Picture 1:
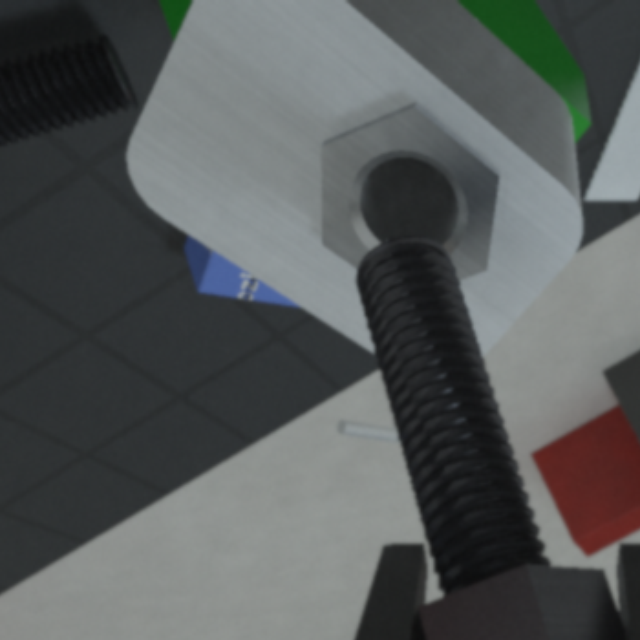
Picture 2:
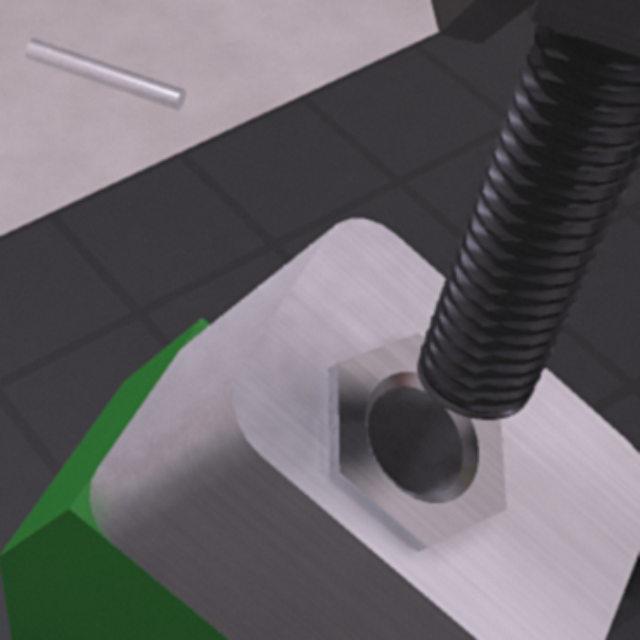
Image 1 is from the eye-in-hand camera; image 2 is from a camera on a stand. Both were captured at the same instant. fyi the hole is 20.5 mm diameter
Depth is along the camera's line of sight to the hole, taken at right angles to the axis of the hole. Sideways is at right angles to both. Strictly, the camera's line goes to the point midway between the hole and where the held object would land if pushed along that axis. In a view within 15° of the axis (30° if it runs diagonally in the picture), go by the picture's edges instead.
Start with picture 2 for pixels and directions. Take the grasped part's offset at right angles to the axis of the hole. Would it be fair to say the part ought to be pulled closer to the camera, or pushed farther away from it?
pulled
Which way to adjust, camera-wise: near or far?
Near.
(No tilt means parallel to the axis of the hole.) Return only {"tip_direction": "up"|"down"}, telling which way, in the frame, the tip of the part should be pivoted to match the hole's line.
{"tip_direction": "up"}
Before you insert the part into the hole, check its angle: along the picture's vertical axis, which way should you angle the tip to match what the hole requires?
Up
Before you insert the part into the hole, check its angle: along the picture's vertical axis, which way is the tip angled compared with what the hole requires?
Down
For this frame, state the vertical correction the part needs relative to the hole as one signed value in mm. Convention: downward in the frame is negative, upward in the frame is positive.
-4.7 mm
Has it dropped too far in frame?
No
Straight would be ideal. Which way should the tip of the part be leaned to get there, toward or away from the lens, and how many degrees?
Toward the lens, 7°
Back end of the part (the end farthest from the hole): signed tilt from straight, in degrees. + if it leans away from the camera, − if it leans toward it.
-7°
